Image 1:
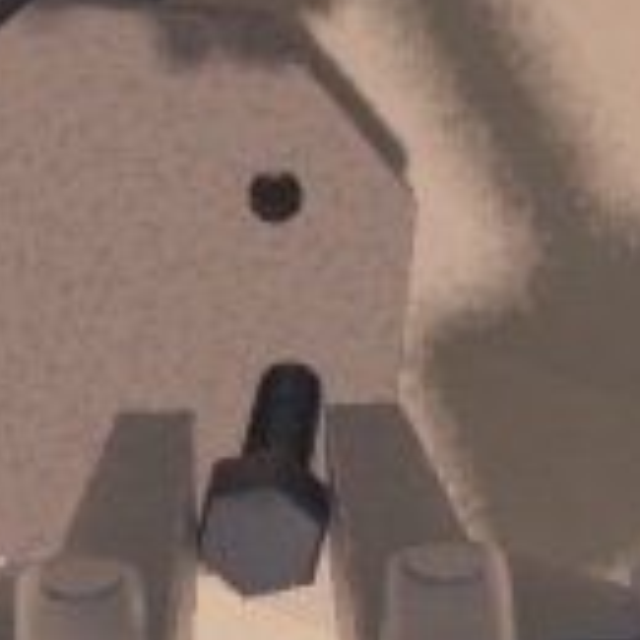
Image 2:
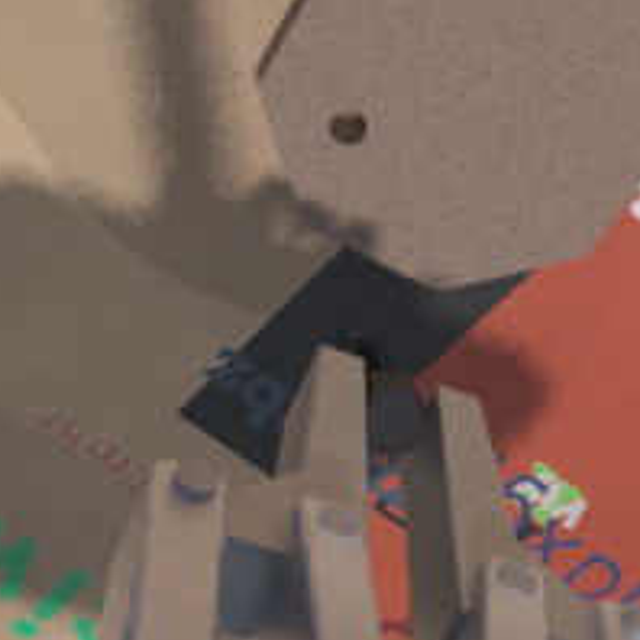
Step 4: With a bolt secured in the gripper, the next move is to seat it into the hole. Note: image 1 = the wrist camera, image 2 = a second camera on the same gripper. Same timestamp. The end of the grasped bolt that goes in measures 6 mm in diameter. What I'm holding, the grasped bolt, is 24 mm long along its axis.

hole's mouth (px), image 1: (275, 196)
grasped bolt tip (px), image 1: (290, 390)
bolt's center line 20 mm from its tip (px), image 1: (265, 513)
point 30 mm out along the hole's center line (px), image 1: (280, 252)
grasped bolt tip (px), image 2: (356, 336)
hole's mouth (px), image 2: (348, 127)
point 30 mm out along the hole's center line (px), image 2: (349, 199)
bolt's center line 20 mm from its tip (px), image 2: (385, 408)
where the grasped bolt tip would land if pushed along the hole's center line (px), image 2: (351, 122)
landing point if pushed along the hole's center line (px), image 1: (274, 205)
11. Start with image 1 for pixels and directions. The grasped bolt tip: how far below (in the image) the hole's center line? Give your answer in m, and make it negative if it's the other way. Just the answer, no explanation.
0.0012
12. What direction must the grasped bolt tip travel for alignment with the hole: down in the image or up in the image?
up
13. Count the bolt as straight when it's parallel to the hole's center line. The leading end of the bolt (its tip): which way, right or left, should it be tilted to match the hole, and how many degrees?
Left, 7°
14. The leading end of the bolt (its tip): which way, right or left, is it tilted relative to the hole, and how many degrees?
Right, 7°
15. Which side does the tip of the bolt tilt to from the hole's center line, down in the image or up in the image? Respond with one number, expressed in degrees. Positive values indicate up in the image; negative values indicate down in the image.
9
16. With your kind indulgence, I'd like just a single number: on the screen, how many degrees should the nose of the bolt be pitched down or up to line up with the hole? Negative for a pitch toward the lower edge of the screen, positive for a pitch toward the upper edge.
-9°
